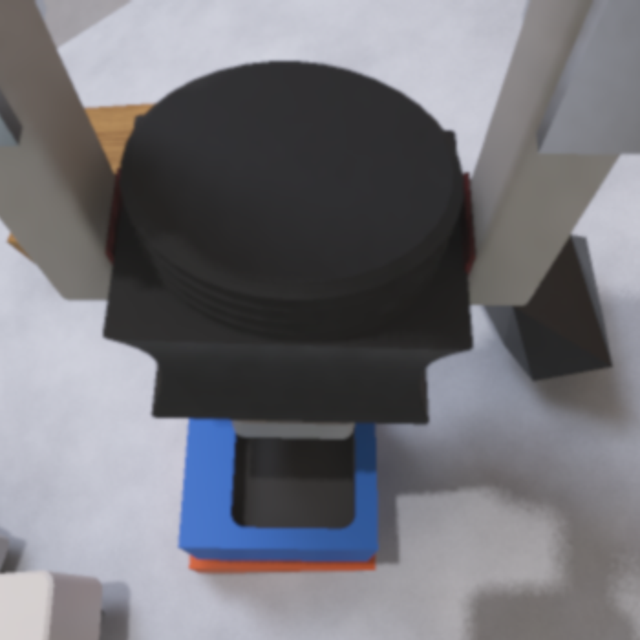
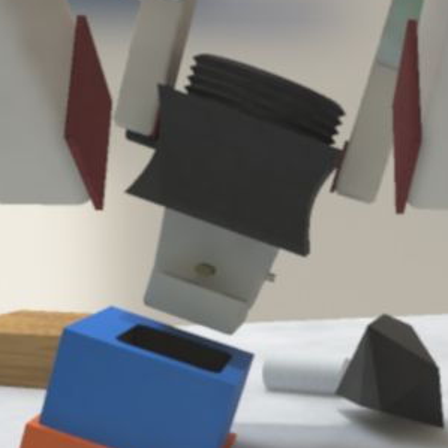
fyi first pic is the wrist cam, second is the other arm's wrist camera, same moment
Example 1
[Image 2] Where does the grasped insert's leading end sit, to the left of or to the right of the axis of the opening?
right

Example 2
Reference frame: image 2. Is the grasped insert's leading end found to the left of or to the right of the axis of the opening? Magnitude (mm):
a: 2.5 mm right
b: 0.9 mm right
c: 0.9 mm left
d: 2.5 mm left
a

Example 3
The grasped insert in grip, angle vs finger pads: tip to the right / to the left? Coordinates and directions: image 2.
left

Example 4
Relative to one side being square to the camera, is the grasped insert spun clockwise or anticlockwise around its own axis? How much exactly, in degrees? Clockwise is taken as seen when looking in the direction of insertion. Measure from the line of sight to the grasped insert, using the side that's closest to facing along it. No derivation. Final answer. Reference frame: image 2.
clockwise, 7°

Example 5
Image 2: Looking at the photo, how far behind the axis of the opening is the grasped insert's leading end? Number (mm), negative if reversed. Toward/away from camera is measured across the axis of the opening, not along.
20.9

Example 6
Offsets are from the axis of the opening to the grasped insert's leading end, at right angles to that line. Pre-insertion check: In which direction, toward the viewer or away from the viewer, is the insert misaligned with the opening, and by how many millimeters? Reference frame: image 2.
Away from the viewer, 20.9 mm

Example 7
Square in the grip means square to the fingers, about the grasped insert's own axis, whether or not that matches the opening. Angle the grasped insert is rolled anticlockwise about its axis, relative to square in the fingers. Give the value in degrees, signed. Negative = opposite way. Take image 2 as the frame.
0

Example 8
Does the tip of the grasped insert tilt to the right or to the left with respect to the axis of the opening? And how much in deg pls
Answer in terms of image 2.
left, 1°

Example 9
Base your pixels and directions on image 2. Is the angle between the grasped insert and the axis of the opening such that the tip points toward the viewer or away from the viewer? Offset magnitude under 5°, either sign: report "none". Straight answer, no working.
none
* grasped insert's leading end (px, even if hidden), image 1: [294, 385]
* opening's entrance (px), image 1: [294, 467]
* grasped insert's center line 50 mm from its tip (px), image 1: [294, 276]
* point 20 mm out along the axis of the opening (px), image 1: [292, 446]
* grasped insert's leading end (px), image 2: [194, 315]
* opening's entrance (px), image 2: [176, 347]
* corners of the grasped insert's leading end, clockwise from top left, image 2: [142, 304], [161, 297], [241, 325], [230, 336]
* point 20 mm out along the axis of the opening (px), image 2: [195, 286]
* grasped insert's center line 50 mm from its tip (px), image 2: [242, 170]
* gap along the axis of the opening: 7.4 mm
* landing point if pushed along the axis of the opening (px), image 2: [188, 336]
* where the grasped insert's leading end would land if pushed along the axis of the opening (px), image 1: [295, 395]

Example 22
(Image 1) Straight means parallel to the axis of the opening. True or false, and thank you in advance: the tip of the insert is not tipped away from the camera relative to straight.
True

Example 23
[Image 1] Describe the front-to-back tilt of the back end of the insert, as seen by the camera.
Leaning away from the camera
